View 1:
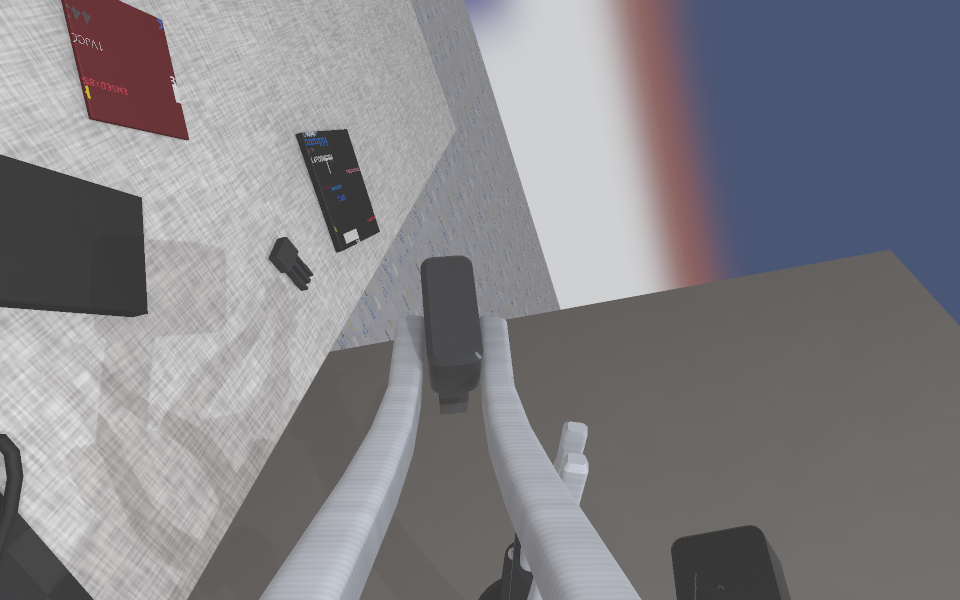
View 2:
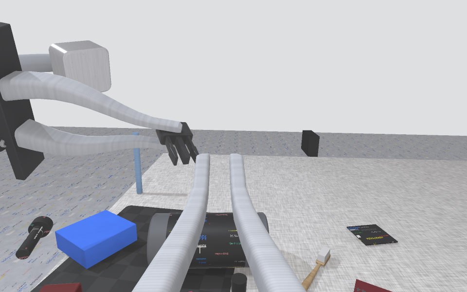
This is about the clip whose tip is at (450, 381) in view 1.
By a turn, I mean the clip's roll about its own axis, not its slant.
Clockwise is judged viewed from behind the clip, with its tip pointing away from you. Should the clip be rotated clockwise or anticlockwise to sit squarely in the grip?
Clockwise
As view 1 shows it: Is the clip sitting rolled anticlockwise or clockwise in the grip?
Anticlockwise
